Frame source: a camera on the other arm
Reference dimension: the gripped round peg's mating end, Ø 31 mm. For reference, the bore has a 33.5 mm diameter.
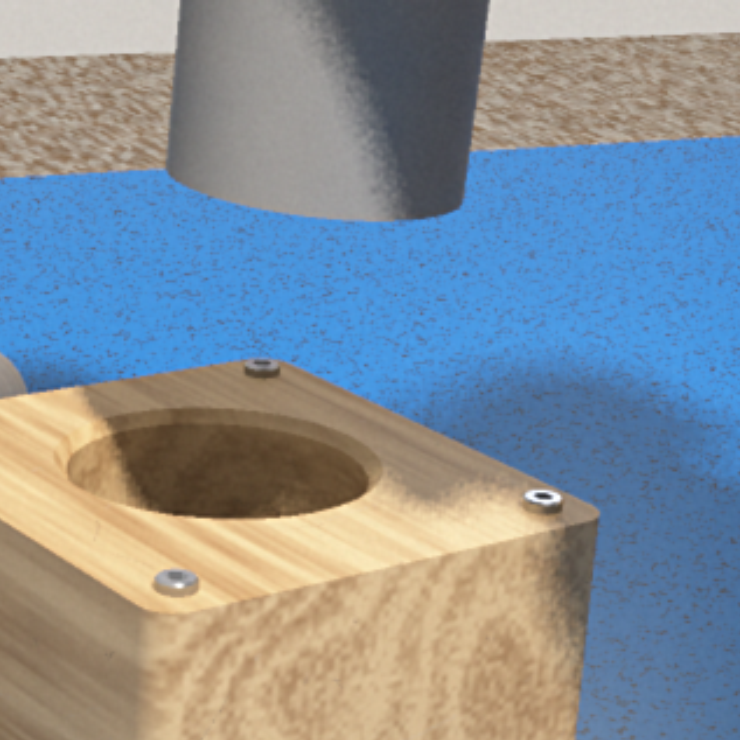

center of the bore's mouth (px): [218, 460]
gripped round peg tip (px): [315, 182]
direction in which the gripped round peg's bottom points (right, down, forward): [-0.12, 0.91, 0.39]
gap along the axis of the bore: 32.9 mm
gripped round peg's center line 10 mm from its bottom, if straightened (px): [320, 85]
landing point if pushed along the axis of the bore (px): [298, 481]
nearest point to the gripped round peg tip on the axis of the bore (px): [231, 165]
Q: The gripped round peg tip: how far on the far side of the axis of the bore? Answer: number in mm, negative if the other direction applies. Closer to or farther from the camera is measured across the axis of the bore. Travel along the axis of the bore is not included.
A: -5.4
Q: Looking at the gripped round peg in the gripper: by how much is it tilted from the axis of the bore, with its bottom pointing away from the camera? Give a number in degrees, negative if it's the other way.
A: -1
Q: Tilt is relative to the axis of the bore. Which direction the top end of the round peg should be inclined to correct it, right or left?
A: It should be inclined to the left.
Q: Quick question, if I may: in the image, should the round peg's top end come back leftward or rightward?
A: It should come back 3° leftward.
